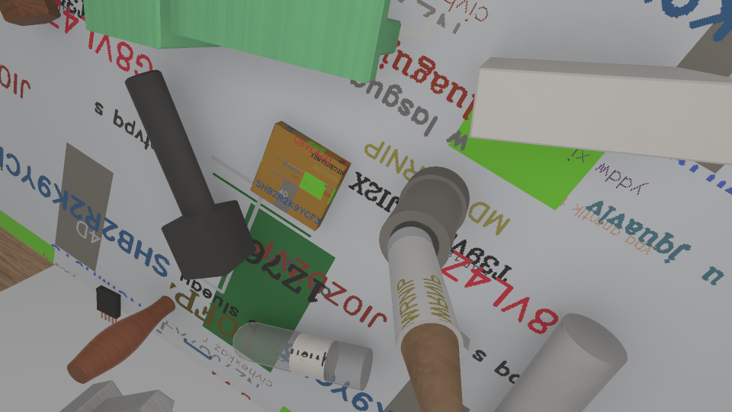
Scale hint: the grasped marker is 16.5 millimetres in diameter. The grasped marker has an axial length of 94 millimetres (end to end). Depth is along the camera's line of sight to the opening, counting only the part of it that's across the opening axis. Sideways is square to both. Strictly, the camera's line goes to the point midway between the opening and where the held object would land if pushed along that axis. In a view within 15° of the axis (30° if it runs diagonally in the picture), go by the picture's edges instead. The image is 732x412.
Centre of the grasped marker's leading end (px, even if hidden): (409, 246)
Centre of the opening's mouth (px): (413, 244)
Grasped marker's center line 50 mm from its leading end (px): (427, 335)
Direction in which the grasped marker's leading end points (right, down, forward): [0.00, -0.36, 0.93]
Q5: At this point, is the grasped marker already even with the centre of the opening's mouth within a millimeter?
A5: No
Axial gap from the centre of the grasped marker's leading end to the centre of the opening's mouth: 8.3 mm
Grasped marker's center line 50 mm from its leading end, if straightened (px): (366, 331)
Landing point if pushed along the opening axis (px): (414, 236)
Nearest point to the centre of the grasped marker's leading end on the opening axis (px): (409, 254)
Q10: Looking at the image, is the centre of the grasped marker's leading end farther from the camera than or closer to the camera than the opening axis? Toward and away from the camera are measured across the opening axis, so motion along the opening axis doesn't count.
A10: Closer
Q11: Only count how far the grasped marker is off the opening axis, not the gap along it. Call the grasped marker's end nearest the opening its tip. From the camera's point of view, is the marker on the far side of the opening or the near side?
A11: The near side
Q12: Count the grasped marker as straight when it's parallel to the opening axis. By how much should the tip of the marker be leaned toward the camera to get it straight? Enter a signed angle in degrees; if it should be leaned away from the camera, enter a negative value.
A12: 7.6°
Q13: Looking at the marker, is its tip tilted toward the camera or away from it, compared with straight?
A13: away
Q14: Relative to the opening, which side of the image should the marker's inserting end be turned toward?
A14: Right
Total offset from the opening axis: 3.5 mm
